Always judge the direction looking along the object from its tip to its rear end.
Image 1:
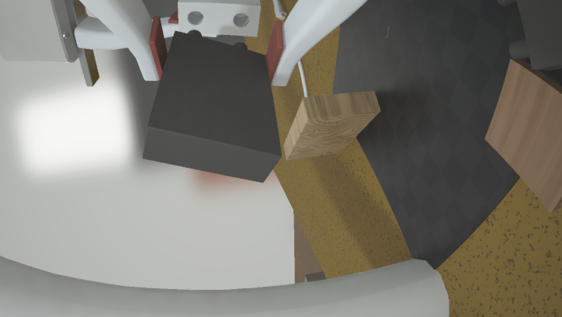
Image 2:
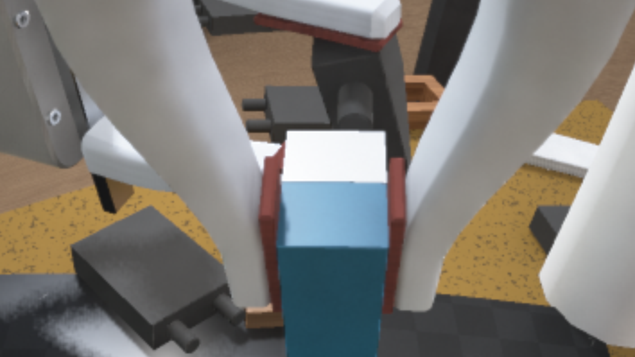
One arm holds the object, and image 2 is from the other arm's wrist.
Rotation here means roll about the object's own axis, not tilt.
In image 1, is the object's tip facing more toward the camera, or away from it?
away
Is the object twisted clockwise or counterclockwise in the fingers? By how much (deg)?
counterclockwise, 15°
